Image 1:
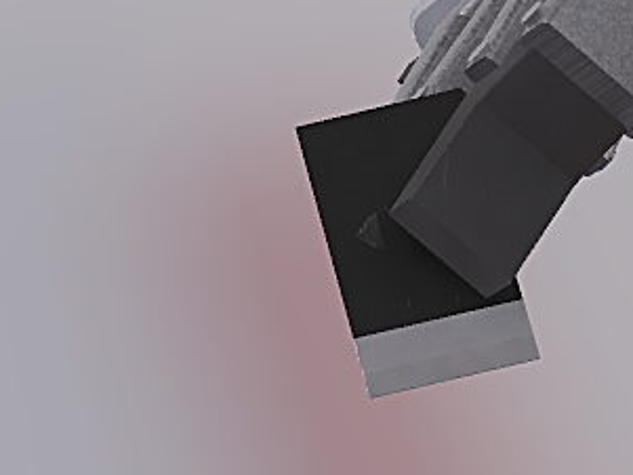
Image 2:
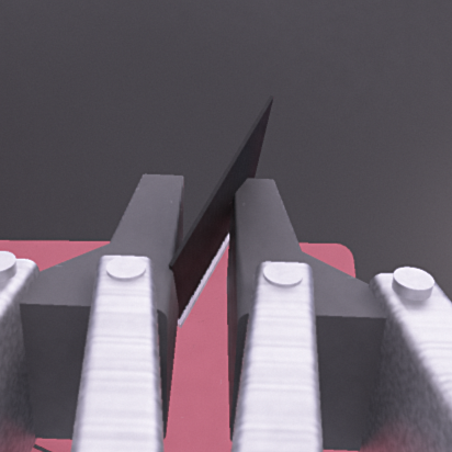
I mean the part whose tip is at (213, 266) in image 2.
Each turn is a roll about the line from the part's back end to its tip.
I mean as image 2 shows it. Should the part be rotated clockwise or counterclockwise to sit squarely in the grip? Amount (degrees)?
counterclockwise, 27°
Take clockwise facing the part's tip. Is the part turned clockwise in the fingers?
no
